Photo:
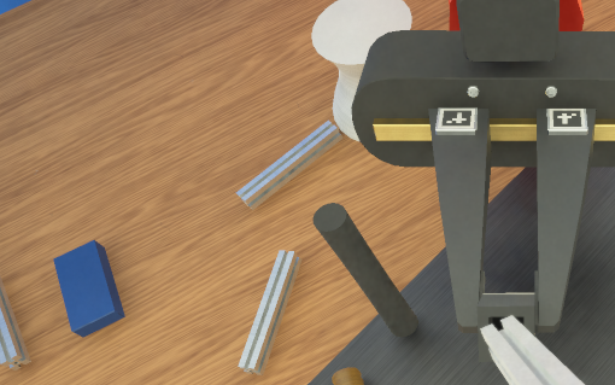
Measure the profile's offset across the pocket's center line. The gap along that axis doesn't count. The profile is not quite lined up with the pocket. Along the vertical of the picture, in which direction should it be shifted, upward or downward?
Downward

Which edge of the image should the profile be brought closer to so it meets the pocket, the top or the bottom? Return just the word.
bottom

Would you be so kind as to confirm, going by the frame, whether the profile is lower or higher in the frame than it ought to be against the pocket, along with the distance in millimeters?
Higher, 3.8 mm

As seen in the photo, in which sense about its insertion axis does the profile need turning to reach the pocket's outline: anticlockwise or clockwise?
clockwise

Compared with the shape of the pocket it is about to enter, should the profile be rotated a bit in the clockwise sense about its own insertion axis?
Yes

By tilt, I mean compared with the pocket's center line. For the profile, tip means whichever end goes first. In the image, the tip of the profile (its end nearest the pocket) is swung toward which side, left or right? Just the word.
left
